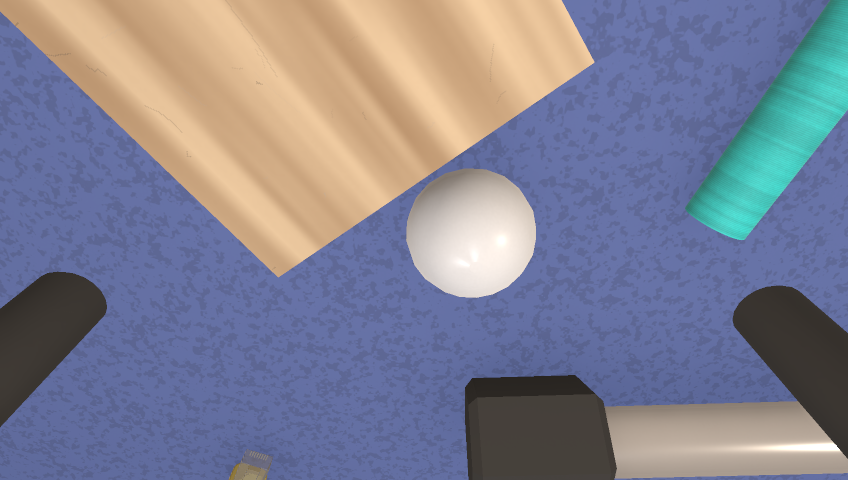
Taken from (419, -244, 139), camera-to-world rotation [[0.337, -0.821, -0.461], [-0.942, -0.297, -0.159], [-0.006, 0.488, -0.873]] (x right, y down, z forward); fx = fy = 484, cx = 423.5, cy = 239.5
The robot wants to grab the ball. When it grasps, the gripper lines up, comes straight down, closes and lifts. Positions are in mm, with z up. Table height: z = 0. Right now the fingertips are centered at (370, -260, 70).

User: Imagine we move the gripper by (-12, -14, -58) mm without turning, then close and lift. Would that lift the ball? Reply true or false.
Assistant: true

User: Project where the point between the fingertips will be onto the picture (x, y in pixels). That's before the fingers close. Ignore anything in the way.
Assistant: (455, 231)

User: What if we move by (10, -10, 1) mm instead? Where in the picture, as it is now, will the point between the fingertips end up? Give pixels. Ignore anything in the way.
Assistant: (496, 280)

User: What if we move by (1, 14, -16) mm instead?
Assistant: (355, 234)

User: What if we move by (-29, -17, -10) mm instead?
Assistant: (448, 396)

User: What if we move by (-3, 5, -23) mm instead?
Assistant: (396, 245)

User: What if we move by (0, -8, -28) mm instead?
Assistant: (454, 239)

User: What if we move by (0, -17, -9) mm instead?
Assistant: (501, 301)

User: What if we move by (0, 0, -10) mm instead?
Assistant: (421, 273)

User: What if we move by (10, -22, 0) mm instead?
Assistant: (561, 298)
